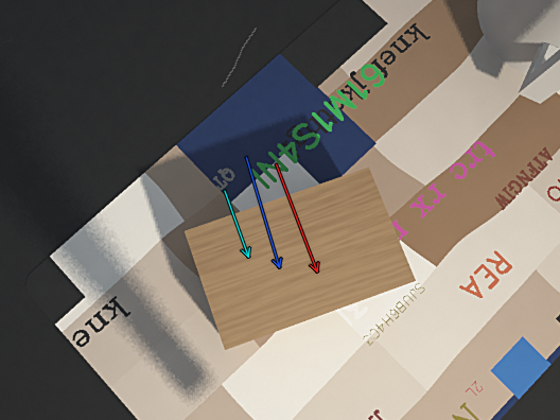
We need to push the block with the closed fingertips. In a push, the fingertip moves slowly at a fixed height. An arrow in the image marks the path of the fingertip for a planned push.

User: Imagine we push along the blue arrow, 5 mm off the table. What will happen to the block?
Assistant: It slides, and turns counterclockwise by about 20° (seen from above).
